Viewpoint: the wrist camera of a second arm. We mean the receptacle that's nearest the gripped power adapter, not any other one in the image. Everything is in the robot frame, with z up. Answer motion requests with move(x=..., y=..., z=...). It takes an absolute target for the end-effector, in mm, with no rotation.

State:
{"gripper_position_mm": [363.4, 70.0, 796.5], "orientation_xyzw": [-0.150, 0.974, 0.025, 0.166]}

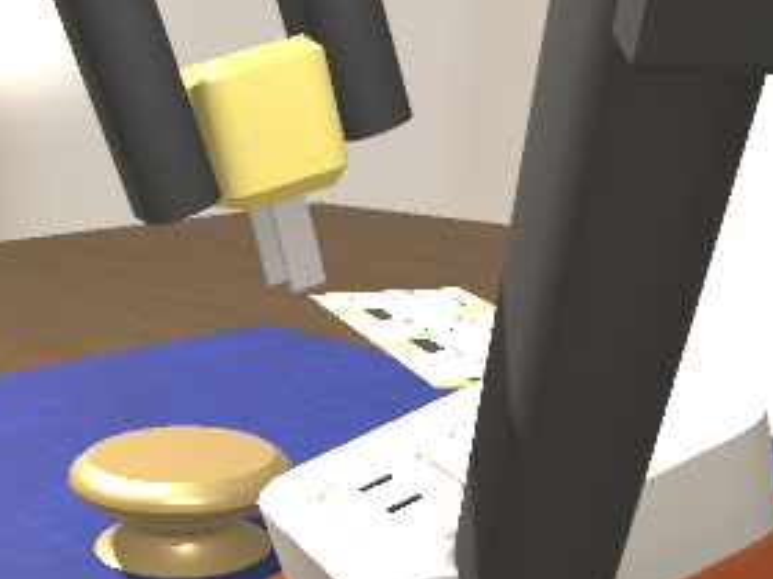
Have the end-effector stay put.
move(x=363.4, y=70.0, z=796.5)
